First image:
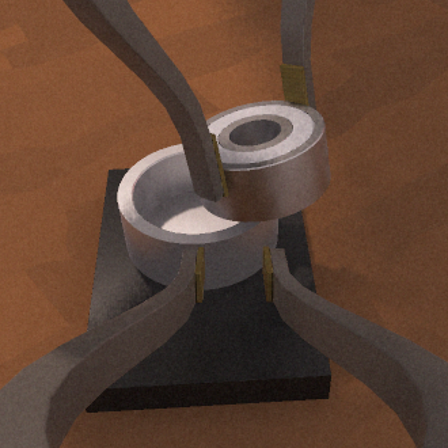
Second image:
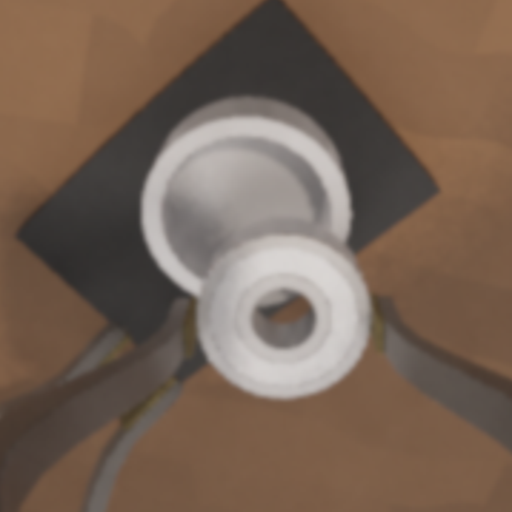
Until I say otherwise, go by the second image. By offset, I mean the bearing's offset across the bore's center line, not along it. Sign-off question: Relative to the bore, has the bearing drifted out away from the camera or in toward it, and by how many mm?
Out away from the camera, 17 mm

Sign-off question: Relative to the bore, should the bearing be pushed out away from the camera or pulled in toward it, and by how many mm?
In toward the camera, 17 mm

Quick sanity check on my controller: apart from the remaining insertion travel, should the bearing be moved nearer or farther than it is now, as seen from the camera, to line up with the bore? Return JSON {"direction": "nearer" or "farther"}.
{"direction": "nearer"}

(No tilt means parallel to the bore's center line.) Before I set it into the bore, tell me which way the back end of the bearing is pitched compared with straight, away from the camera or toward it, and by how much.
Toward the camera by 11°

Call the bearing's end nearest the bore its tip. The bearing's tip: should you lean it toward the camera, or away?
toward

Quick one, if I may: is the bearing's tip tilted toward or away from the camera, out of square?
Away

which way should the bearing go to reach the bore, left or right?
left
